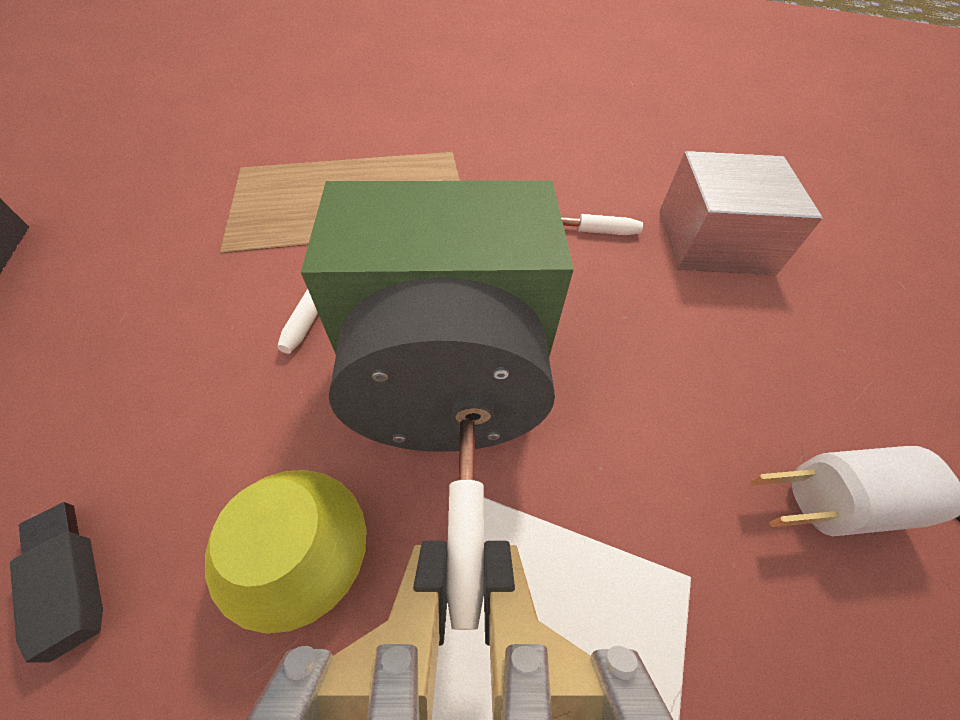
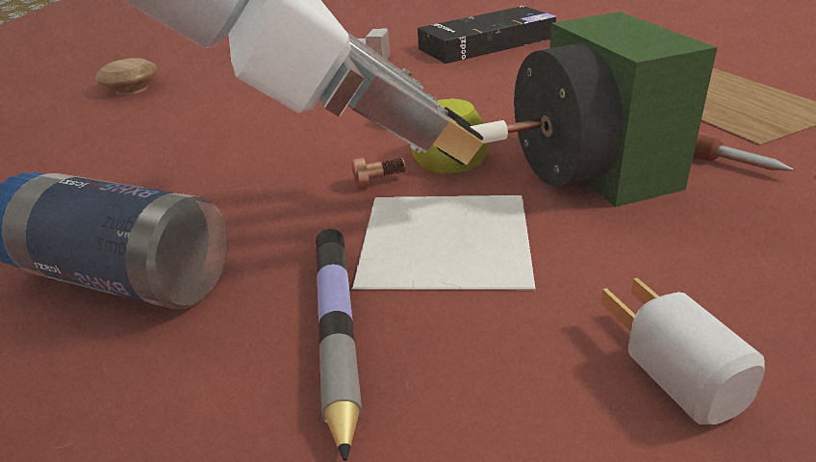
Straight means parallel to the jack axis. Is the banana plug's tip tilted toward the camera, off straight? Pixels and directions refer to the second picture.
Yes.

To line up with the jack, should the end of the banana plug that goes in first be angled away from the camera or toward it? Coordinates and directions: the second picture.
away

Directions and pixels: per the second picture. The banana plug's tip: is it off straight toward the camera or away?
Toward, by 2°.

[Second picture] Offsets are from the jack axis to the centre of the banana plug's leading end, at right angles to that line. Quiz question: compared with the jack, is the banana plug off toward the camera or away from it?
Away from it

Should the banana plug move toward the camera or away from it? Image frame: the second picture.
toward

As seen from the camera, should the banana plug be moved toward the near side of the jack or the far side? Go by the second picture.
near

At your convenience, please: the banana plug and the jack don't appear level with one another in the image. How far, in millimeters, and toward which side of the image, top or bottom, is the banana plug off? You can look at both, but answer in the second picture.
Toward the top, 2.1 mm

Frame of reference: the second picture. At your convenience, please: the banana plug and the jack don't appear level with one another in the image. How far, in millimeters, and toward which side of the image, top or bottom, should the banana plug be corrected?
Toward the bottom, 2.1 mm
